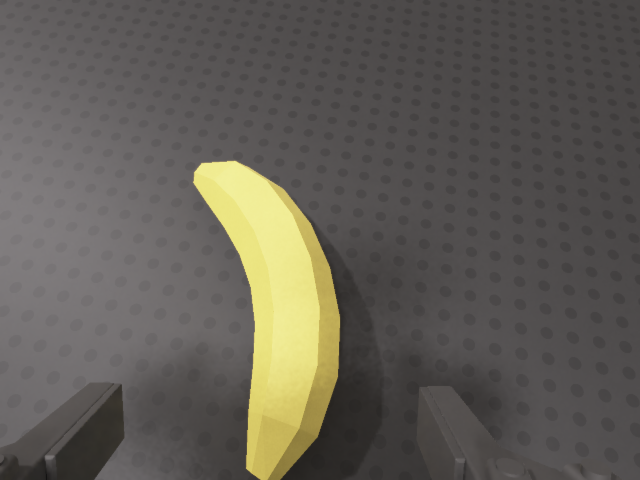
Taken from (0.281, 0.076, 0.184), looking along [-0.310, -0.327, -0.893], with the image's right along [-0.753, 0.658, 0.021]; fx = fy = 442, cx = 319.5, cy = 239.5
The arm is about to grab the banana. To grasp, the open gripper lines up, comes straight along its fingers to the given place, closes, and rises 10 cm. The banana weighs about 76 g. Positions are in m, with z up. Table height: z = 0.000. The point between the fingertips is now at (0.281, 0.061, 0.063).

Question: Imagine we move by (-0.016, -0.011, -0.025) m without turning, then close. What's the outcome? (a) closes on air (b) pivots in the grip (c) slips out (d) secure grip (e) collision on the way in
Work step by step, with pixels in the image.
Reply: Open fingertips: (179, 357) and (410, 360)
Their height above the table: 0.038 m
Way in: clear.
Between the pads: nothing. They close 0.008 m short of it.
Answer: a

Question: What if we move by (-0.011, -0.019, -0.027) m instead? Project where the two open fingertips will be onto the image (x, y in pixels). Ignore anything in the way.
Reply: (153, 349) and (379, 352)

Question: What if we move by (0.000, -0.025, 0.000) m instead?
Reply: (77, 337) and (352, 340)

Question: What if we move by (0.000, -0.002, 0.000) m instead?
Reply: (120, 405) and (412, 407)

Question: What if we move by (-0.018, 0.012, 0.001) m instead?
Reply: (208, 398) and (499, 401)

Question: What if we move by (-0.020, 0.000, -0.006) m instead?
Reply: (194, 363) and (460, 366)

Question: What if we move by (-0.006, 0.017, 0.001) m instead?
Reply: (178, 449) and (484, 452)

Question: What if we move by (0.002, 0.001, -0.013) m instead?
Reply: (138, 424) and (406, 426)
